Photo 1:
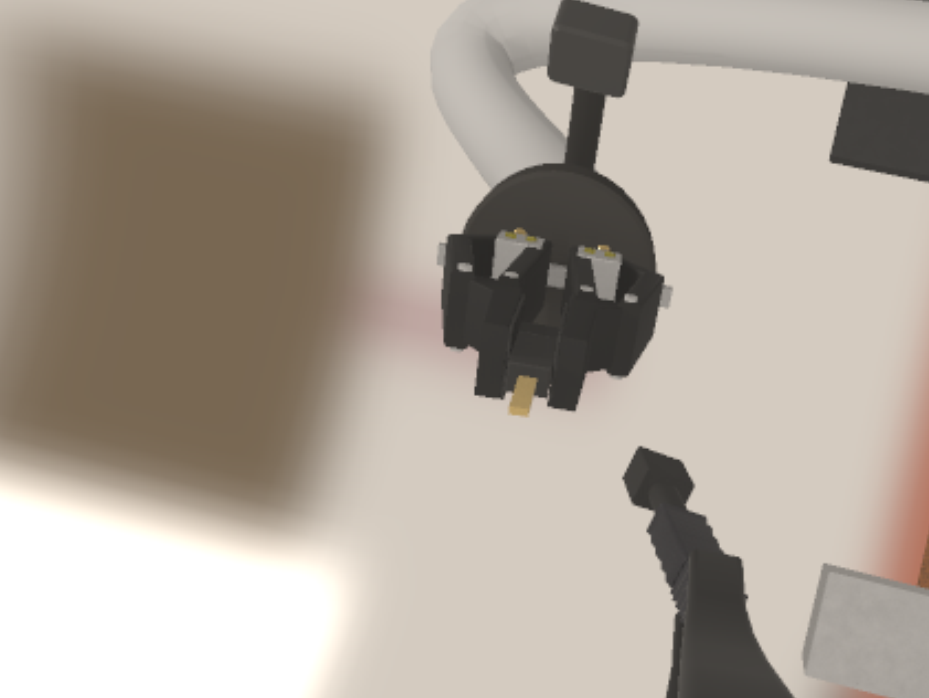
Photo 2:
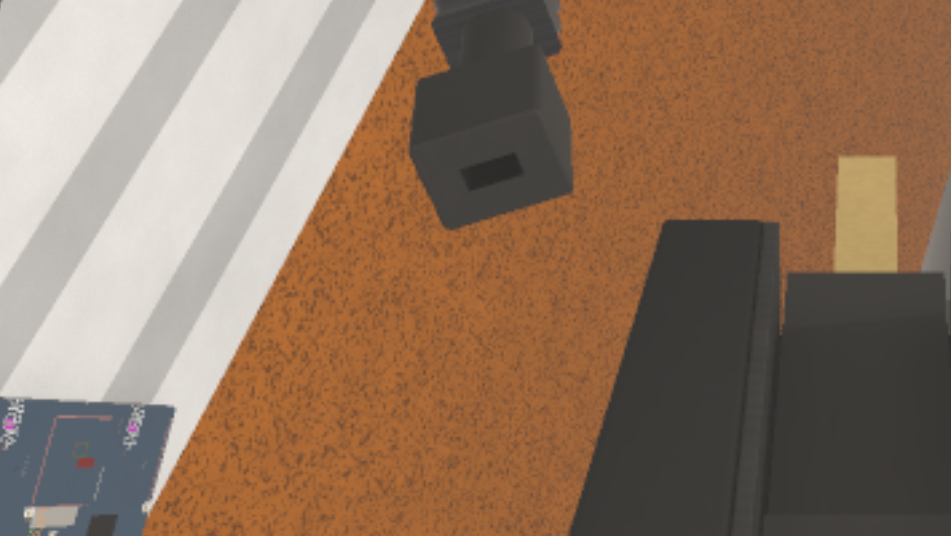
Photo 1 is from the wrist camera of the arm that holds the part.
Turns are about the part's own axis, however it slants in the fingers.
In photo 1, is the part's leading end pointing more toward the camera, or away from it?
Away
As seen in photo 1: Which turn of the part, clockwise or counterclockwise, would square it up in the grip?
Counterclockwise
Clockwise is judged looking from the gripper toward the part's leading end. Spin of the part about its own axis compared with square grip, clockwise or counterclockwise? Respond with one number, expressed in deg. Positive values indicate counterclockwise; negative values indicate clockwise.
-15
